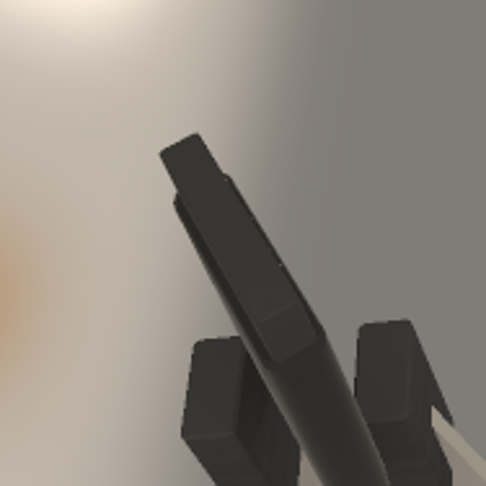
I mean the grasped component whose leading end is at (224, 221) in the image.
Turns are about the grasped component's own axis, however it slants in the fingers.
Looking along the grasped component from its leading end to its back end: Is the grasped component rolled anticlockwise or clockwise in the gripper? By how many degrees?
31° anticlockwise
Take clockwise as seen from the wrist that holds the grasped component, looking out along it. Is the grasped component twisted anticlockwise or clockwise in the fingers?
clockwise
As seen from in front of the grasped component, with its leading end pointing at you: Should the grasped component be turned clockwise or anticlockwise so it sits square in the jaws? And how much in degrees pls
31° clockwise
